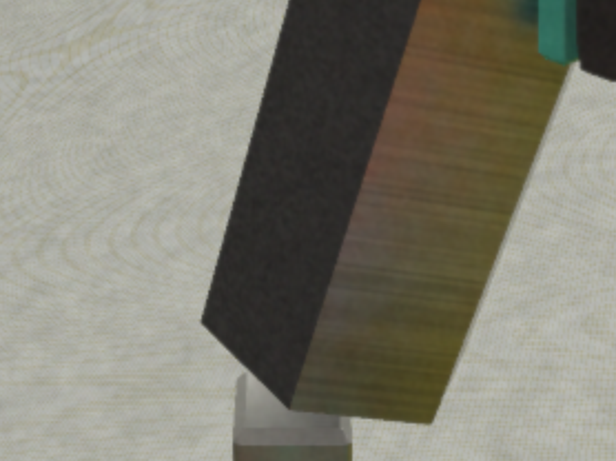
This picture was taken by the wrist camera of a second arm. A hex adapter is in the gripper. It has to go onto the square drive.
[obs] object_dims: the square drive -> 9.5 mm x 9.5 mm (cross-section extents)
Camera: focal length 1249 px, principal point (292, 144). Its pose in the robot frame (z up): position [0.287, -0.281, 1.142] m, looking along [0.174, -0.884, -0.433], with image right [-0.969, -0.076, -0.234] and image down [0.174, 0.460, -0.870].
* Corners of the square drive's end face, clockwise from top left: (245, 370), (339, 370), (342, 428), (242, 428)
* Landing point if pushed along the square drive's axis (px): (333, 397)
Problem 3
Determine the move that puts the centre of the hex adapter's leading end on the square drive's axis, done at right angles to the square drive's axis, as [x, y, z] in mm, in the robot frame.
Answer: [3.3, 0.4, 0.8]
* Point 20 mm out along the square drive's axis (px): (292, 177)
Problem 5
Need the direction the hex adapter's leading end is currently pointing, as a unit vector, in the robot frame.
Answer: [0.47, 0.05, -0.88]
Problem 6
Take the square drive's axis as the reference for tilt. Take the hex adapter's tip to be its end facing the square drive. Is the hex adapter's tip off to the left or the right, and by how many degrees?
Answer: The left, 15°
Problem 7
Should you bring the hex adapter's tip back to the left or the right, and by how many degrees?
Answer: The right, 15°
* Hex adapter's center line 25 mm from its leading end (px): (428, 59)
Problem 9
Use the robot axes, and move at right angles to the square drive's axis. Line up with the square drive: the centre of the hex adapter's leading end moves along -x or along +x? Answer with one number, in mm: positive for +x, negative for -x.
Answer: +3.3
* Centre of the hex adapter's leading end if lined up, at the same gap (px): (292, 342)
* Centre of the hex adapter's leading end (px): (334, 341)
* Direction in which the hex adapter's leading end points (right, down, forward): [-0.25, 0.87, 0.41]
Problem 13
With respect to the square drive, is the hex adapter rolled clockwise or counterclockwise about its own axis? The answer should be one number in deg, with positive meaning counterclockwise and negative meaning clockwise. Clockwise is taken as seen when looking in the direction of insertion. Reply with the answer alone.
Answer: +10
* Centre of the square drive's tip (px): (292, 398)
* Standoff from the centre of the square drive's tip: 5.4 mm
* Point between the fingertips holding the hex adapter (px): (451, 10)
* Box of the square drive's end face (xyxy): [242, 370, 342, 428]
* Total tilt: 15°
